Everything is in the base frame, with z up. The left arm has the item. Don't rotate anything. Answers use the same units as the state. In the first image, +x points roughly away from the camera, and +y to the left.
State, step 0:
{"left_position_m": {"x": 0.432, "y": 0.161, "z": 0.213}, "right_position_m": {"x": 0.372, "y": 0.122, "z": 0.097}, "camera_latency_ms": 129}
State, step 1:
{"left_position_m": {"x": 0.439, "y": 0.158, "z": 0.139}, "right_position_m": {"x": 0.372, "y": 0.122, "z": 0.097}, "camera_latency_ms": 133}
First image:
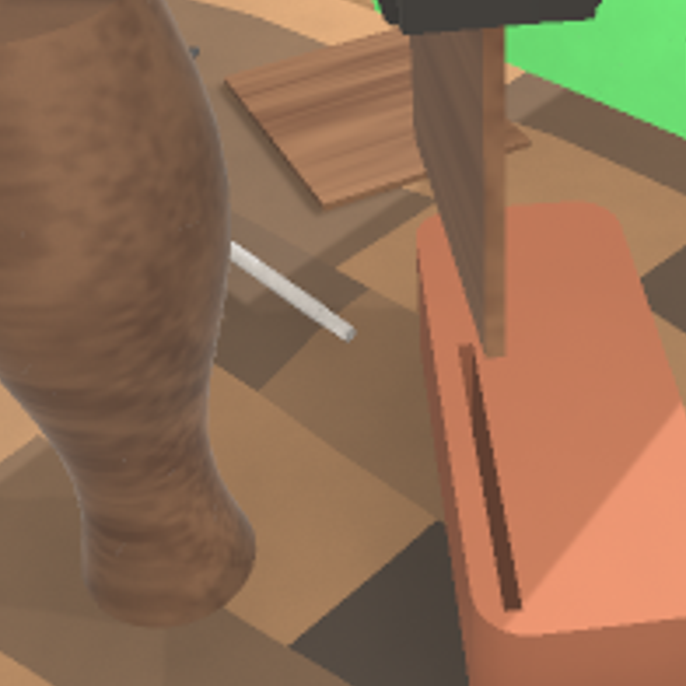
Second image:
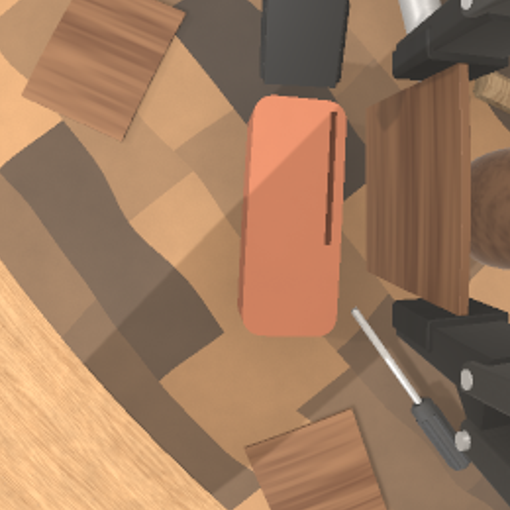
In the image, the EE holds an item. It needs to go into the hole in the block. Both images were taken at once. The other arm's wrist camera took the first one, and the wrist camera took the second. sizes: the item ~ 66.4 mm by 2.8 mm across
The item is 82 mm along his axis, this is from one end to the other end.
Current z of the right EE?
0.097
